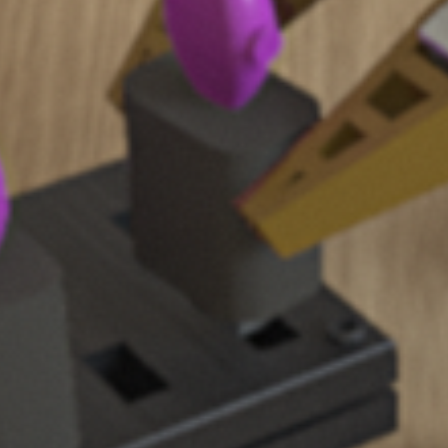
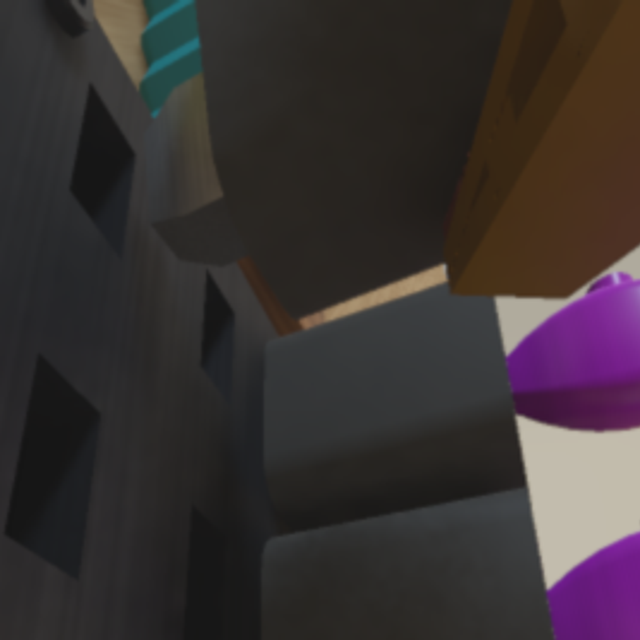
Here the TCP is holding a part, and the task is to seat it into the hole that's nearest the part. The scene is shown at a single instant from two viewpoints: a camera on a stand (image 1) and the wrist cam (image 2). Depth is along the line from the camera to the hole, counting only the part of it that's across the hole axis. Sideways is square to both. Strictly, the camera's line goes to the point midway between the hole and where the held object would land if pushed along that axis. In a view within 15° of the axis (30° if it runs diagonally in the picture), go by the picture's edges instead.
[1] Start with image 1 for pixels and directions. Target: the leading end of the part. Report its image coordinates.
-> (229, 314)
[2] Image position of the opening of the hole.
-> (256, 322)
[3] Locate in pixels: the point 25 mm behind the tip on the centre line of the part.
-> (224, 172)
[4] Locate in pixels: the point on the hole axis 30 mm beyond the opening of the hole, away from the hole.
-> (245, 147)
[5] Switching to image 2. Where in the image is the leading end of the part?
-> (161, 198)
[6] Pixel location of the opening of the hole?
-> (105, 170)
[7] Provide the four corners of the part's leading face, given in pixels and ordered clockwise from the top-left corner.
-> (143, 134), (171, 175), (178, 260), (150, 223)
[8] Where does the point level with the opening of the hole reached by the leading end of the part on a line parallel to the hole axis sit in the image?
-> (133, 211)
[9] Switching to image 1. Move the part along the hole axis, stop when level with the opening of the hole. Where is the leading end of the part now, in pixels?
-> (230, 332)
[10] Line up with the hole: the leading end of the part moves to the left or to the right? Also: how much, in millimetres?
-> 4 mm right
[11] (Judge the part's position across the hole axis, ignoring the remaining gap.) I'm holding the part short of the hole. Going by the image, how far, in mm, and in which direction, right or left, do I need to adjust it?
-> 4 mm, right
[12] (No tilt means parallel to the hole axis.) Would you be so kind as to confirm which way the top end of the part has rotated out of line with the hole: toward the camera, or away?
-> Toward
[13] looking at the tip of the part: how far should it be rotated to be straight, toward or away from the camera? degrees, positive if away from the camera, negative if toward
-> -2°
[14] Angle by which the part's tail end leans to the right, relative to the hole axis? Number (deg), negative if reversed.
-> 1
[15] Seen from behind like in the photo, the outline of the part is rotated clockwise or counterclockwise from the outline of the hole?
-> counterclockwise
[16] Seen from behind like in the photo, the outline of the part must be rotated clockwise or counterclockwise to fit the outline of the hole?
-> clockwise
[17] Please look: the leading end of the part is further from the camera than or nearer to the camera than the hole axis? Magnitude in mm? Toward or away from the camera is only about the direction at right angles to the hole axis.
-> 2 mm nearer
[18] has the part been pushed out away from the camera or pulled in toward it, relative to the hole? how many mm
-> pulled in toward the camera, 2 mm
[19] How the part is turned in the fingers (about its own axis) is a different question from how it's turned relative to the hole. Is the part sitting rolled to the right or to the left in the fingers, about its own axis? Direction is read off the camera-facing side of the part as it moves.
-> Right
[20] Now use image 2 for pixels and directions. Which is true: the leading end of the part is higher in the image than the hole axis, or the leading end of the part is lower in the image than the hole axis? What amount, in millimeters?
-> 4 mm lower
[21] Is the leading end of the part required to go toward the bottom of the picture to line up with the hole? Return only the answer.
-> No
